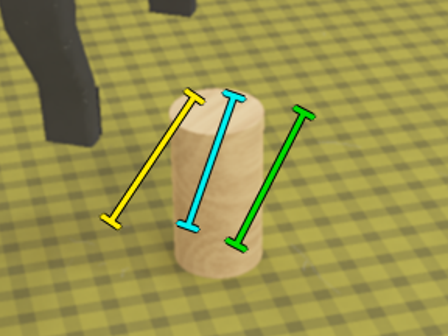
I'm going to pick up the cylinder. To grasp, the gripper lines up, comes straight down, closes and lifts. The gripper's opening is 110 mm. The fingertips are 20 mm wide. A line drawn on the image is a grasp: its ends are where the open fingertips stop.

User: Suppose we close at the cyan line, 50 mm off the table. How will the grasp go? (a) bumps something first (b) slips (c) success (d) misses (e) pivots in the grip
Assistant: c
